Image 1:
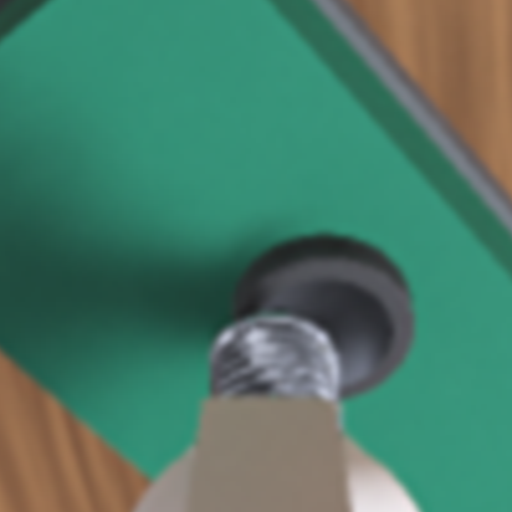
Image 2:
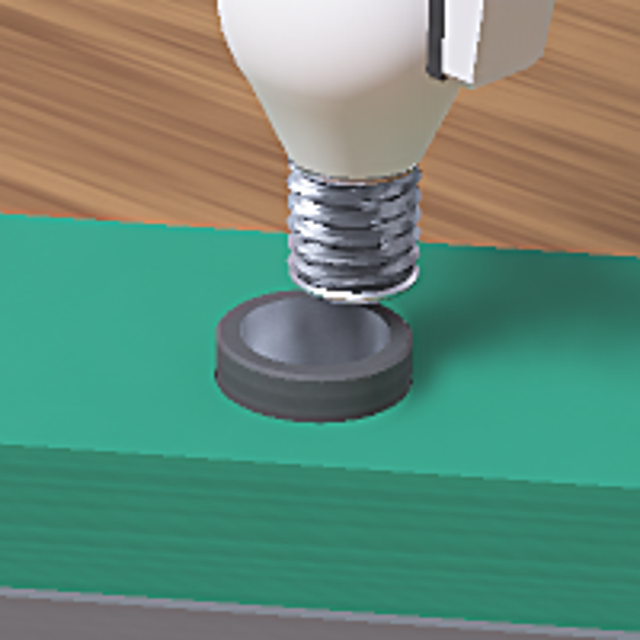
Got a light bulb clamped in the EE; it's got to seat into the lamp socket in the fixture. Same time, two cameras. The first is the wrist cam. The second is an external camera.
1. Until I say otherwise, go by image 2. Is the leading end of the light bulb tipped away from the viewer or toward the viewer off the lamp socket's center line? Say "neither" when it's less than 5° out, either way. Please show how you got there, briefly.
If it were straight, the light bulb would be seen about 64° from end-on
It's seen about 65° from end-on
Its tail end leans 65 - 64 = 1° away from the viewer, so its leading end points toward the viewer
So: neither
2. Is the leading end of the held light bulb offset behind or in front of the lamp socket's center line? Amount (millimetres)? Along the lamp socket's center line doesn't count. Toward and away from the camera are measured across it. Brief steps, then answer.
Image 2: leading end at (353, 277), lamp socket at (314, 331)
Image 1: leading end at (273, 360), lamp socket at (323, 335)
Let g be the gap along the axis, d the offset away from image 2's camera, and s the offset to the right in image 2
s ≈ 3.3 mm
In image 2 it looks 4.9 mm out along the axis: 0.89 g + 0.45 d = 4.9
In image 1 it looks -4.9 mm across the axis (right is positive): -0.78 d - 0.63 s = -4.9
Solving: g = 3.7 mm, d = 3.6 mm
So: behind, 3.6 mm
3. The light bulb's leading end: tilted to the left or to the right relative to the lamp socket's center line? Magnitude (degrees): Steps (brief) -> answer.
Leading end at (353, 277)
20 mm back along its center line: (356, 63)
If it were straight, that would be at (360, 64)
The difference has a component of 4.3 px to the left
At about 11.58 px/mm, that's 4.3 / 11.58 = 0.4 mm
Its tail end leans asin(0.4 / 20) = 1° that way, so its leading end points to the right
So: right, 1°
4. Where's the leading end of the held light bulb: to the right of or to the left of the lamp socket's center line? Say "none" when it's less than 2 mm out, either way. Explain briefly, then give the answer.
Leading end at (353, 277), lamp socket at (314, 331)
Gap along the axis ≈ 3.7 mm
Pushed straight in, it lands at (352, 314)
Its miss has a component of 36.9 px to the right
Scale that way ≈ 11.12 px/mm
Offset = 36.9 / 11.12 = 3.3 mm
So: right
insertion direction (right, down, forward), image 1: [0.01, -0.40, 0.92]
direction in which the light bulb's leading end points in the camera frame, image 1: [0.01, -0.42, 0.91]
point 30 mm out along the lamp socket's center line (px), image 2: (323, 8)
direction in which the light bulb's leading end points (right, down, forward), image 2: [-0.03, 0.81, 0.58]
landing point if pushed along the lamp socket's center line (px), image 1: (273, 336)
